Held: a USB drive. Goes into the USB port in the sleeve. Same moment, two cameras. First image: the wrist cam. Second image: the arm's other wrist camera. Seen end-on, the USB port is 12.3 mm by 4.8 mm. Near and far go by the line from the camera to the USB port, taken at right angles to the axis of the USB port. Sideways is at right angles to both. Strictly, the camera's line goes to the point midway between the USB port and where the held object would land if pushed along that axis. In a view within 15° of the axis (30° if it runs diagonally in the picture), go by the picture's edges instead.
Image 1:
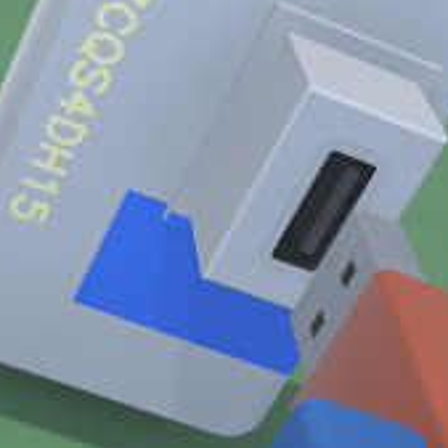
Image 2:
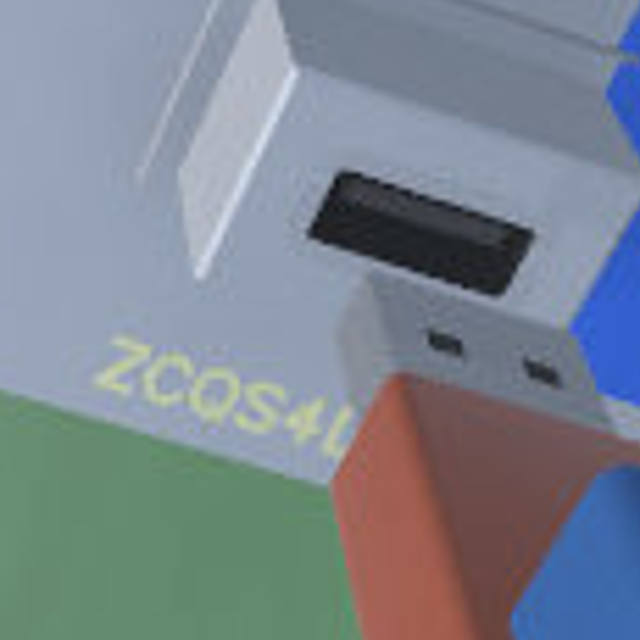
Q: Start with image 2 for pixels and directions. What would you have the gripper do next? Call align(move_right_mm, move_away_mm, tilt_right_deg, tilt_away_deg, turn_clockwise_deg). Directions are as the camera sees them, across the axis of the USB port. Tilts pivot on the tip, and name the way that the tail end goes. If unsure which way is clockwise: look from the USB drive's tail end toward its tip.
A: align(0.1, 0.0, 0, 0, 0)
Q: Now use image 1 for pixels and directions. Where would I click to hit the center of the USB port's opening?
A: (322, 212)
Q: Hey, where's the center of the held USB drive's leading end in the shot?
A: (343, 271)
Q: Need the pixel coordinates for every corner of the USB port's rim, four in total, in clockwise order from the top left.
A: (331, 148), (378, 166), (314, 273), (269, 256)
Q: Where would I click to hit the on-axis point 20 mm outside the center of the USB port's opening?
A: (367, 336)
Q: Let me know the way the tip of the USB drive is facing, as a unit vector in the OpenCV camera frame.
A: [-0.01, -0.50, 0.87]
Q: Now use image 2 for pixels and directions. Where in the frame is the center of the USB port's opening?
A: (421, 234)
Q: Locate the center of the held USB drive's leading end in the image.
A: (453, 333)
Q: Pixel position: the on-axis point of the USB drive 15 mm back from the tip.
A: (512, 507)
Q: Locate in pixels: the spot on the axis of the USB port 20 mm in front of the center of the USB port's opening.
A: (490, 439)
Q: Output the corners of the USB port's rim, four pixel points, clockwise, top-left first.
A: (338, 166), (539, 231), (501, 300), (304, 237)
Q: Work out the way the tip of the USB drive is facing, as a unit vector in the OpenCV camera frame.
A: [-0.01, -0.50, 0.87]
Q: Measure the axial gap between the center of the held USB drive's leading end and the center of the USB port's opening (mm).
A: 10.4 mm
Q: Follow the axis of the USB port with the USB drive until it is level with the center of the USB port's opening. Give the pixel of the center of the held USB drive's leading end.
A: (420, 235)
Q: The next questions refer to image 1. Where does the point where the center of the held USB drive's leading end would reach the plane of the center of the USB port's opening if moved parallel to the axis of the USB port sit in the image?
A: (322, 212)
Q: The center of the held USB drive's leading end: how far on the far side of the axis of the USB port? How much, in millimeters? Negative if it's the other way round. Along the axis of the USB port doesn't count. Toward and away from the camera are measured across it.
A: -0.1
